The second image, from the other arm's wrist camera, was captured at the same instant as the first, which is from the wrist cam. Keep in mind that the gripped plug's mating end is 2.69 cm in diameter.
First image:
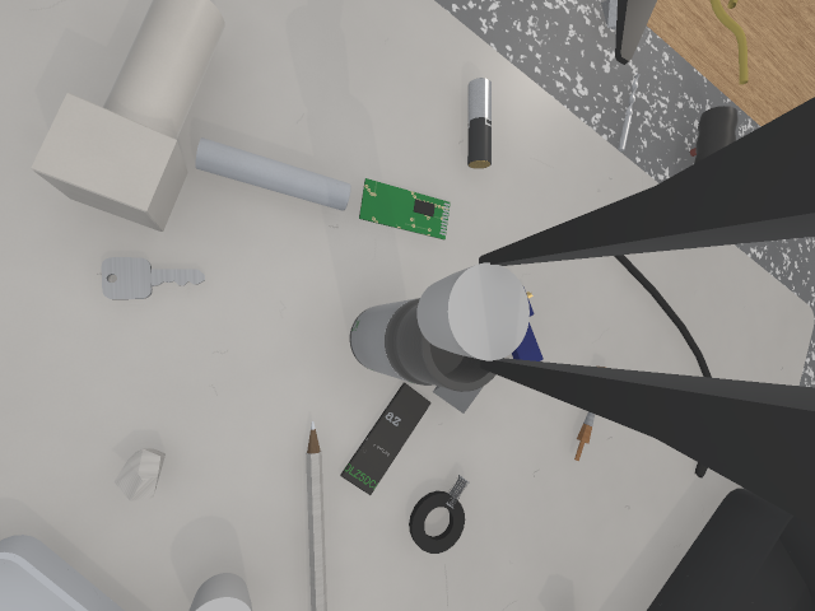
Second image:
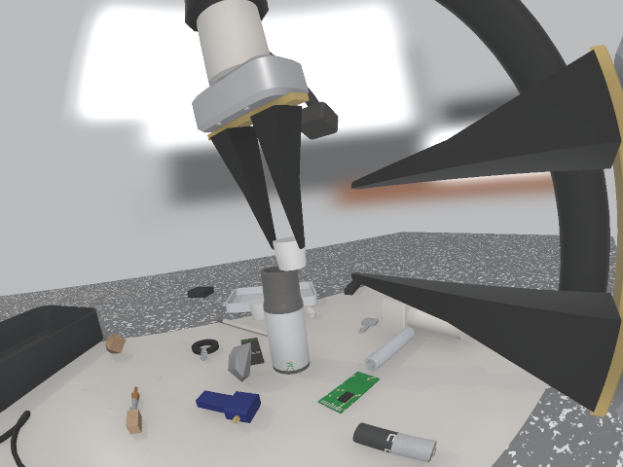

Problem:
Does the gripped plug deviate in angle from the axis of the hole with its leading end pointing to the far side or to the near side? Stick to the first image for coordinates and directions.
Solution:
near side
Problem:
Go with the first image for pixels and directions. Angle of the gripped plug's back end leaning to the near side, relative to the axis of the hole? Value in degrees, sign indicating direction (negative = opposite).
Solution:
-3
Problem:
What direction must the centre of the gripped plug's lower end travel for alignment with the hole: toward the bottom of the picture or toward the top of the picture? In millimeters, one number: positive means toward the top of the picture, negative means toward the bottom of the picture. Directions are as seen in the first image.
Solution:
-10.1
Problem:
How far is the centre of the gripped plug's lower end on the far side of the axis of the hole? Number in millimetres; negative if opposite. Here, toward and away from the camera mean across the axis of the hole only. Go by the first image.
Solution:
-7.2
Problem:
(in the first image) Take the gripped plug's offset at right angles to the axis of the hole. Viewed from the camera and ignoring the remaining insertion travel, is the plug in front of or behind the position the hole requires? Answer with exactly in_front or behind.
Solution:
in_front
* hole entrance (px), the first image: (466, 343)
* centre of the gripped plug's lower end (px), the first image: (448, 314)
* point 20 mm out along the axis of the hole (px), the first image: (497, 345)
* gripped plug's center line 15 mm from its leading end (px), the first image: (472, 312)
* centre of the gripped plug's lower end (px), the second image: (292, 266)
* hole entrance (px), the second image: (278, 269)
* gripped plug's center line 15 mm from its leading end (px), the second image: (290, 250)
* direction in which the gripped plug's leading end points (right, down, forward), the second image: [0.13, 0.98, 0.12]
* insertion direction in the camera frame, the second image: [0.09, 0.99, 0.07]
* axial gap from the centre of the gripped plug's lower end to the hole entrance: 0.9 mm
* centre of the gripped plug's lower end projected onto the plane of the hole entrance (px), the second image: (292, 267)
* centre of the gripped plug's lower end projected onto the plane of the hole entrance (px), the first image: (447, 314)
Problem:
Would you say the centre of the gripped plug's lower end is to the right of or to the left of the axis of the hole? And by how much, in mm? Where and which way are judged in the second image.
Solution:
right, 12.3 mm
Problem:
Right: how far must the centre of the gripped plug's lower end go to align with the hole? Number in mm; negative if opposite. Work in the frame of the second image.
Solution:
-12.3
